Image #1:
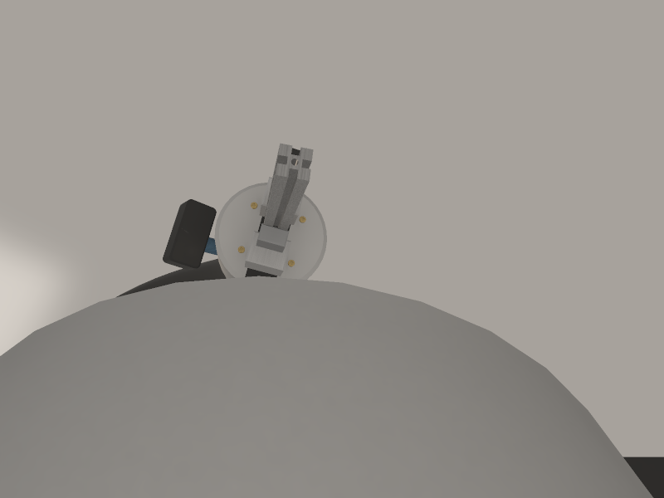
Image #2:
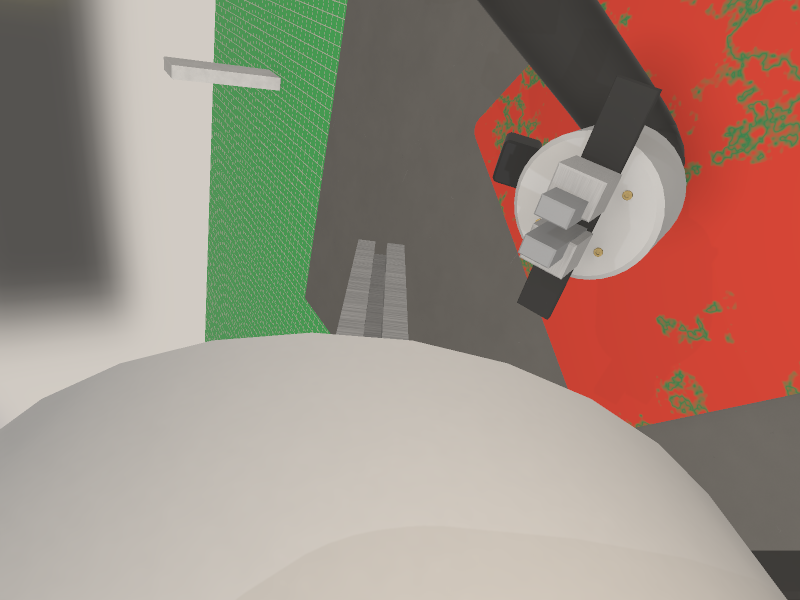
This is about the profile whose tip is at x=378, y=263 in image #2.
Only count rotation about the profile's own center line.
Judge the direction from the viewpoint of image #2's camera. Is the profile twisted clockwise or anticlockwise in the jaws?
Clockwise

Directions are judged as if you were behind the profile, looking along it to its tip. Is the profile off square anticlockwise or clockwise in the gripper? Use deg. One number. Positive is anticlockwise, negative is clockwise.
-7

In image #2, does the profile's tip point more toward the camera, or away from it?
Away

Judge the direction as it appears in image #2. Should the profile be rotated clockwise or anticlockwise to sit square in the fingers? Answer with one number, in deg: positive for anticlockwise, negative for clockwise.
+7

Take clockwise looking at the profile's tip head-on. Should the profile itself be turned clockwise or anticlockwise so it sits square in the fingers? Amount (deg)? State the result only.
Clockwise, 7°
